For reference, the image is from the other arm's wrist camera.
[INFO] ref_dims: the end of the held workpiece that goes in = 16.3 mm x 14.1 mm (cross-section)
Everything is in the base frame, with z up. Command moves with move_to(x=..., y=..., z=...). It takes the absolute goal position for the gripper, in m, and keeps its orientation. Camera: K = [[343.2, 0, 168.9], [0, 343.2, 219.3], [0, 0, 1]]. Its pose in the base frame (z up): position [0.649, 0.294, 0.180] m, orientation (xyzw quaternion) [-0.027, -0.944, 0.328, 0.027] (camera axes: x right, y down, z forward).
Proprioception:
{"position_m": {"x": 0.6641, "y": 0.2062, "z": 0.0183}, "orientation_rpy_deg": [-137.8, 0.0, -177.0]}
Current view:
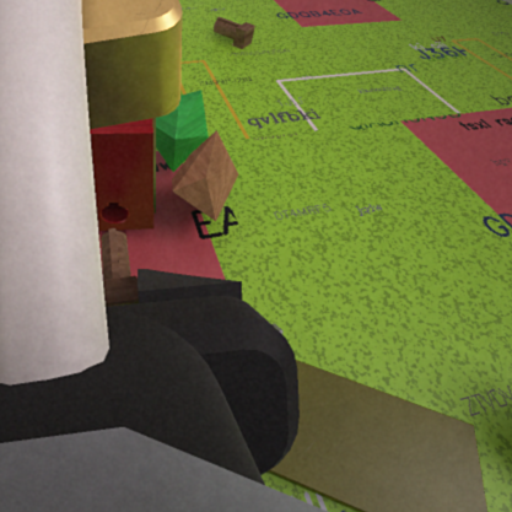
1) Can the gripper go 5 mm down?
move_to(x=0.6641, y=0.2062, z=0.0133)

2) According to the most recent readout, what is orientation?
[-137.8, 0.0, -177.0]

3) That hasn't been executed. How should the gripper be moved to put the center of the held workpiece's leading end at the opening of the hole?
move_to(x=0.6642, y=0.1884, z=0.0173)
